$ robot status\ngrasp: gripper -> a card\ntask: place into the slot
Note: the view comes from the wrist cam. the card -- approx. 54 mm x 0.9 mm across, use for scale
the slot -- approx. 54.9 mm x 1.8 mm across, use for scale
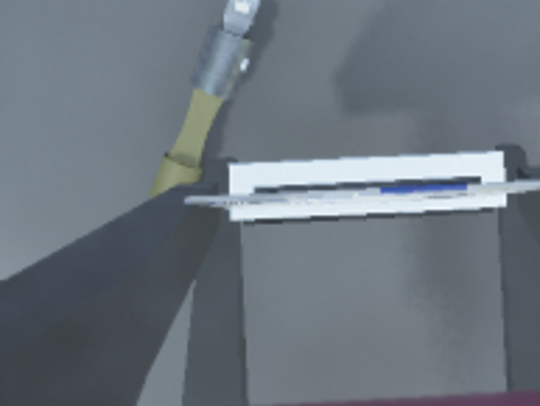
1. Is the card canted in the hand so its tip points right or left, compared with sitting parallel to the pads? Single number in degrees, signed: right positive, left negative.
-2
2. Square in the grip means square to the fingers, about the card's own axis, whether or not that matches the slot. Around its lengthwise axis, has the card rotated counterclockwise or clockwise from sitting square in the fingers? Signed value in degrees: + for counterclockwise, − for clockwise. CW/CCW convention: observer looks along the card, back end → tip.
0
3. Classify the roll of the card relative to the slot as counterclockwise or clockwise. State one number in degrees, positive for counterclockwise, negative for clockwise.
0
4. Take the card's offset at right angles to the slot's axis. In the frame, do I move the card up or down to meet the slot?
up
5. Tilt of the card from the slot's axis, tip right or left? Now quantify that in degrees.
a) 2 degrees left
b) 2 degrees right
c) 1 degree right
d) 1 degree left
a
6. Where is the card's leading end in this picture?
(360, 201)
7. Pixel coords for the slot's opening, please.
(368, 184)
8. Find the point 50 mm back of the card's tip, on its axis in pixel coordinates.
(368, 196)
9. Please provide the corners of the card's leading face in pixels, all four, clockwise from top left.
(246, 205), (471, 194), (471, 198), (247, 209)
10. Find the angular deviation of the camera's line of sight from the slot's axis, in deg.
2 degrees
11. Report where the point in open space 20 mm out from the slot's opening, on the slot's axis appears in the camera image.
(367, 181)
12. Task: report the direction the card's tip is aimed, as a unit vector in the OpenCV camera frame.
[-0.08, 0.06, 1.00]
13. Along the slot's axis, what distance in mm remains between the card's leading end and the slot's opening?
Hard to tell when looking along the axis: about 5 to 29 mm. A side view would settle it.
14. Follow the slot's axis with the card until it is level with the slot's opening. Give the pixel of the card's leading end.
(360, 202)
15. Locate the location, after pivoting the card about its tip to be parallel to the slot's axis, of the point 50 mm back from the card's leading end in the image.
(357, 196)
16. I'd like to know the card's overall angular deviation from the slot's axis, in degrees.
2 degrees
